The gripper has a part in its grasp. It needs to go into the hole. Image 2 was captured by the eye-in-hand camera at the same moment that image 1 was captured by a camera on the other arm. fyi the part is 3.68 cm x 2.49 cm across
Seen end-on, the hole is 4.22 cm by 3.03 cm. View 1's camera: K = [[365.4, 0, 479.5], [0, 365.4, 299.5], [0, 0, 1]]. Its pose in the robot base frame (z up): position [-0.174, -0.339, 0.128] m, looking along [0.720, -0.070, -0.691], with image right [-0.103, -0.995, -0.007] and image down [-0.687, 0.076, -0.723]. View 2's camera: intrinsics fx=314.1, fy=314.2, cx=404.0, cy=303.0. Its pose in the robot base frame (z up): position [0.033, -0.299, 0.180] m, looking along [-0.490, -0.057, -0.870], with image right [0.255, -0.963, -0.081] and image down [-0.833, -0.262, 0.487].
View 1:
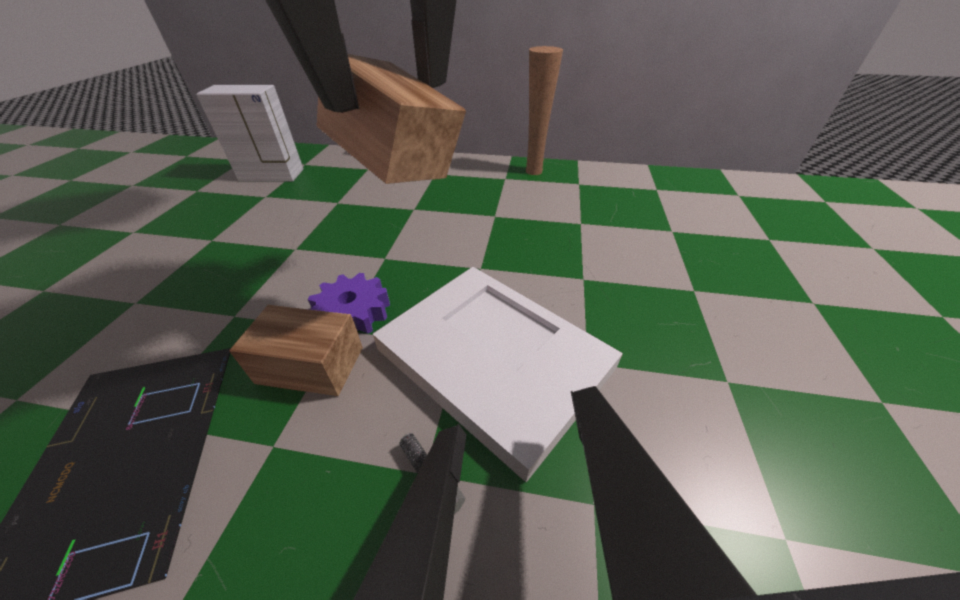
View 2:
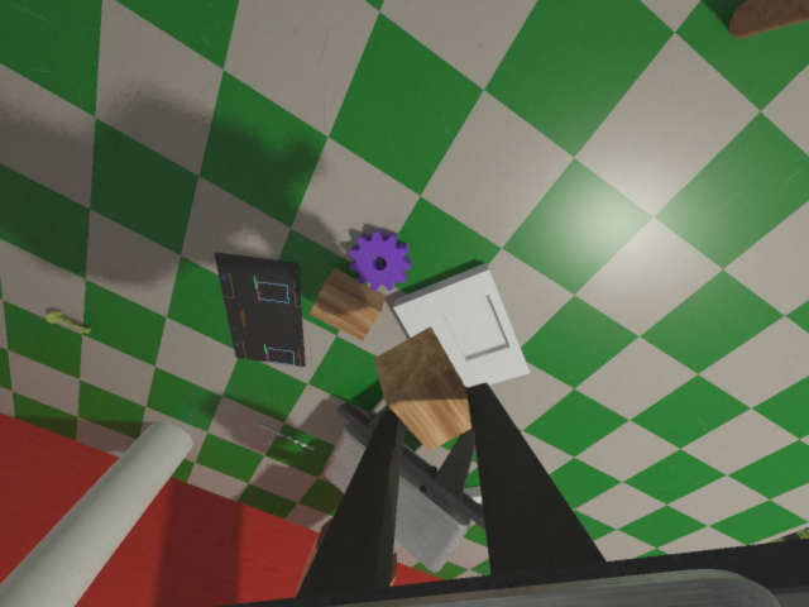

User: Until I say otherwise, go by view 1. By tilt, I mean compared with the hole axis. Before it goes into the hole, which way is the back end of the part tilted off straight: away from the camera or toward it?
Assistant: The back end is tilted 2° away from the camera.
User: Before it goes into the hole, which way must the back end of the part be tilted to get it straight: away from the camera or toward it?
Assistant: The back end must be tilted 2° toward the camera.
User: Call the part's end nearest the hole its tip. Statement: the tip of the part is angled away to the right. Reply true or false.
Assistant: false
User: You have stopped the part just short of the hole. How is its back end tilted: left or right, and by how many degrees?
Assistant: Right, 20°
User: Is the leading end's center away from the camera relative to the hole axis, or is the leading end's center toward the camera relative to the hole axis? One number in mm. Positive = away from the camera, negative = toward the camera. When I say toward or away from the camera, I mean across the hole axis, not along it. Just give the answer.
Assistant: +16
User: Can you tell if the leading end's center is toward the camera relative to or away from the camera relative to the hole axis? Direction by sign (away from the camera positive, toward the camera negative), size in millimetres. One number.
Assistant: +16
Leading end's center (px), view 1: (382,153)
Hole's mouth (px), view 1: (500,323)
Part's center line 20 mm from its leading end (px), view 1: (393,88)
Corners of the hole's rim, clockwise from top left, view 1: (441,318), (487,284), (560,328), (516,371)
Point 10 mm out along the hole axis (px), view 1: (500,307)
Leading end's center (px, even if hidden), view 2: (420,369)
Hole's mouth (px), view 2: (476,330)
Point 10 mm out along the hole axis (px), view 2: (478,339)
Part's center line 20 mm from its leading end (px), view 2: (437,407)
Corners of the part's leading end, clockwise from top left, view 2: (375,357), (429,326), (460,379), (413,405)
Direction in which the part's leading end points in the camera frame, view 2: [-0.26, -0.52, 0.81]
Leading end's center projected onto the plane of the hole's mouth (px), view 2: (425,292)
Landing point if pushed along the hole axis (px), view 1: (411,304)
